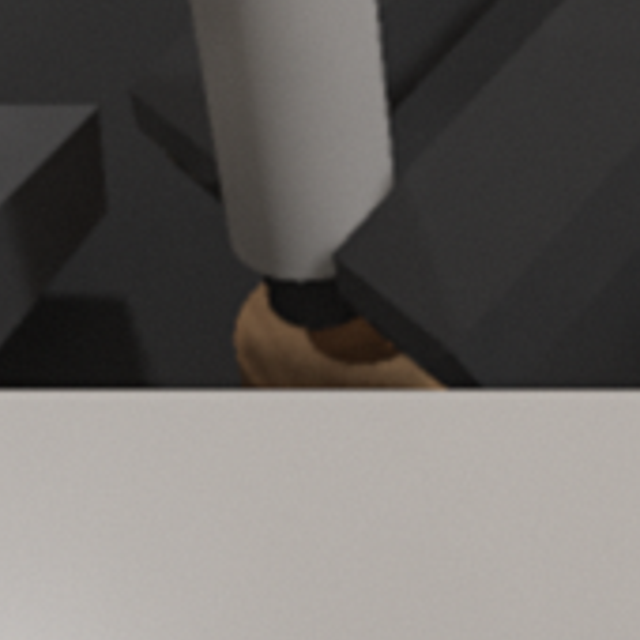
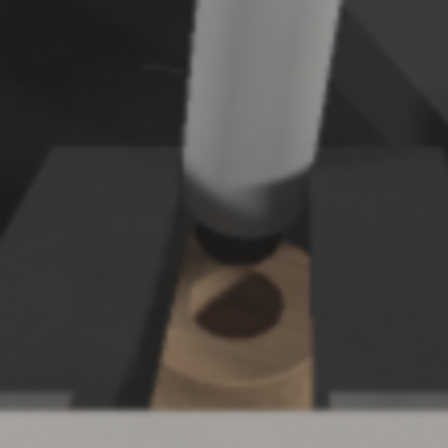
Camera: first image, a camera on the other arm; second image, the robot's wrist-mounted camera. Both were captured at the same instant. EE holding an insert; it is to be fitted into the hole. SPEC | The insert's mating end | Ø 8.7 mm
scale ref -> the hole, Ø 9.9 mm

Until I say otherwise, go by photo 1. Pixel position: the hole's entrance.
[366, 323]
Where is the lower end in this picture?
[323, 296]
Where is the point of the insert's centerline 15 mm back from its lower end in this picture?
[302, 138]
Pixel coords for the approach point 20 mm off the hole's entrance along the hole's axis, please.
[352, 125]
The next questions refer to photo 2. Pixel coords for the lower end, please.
[238, 237]
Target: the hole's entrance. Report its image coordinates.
[236, 303]
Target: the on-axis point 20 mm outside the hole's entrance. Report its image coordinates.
[242, 164]
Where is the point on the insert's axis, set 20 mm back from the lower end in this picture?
[256, 92]
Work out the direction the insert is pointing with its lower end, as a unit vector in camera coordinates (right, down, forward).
[-0.12, 0.70, 0.70]
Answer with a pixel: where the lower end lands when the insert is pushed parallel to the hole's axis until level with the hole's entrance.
[236, 273]
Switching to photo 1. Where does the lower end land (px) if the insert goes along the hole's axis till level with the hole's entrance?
[327, 347]
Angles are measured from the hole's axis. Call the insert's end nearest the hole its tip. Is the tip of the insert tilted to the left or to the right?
The tip is tilted to the right.
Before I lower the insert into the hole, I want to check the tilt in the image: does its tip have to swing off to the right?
No
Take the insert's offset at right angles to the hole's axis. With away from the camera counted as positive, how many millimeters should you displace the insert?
3 mm
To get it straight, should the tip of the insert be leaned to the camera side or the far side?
Lean it 3° to the far side.
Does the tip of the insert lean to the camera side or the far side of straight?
It leans to the camera side, by 3°.
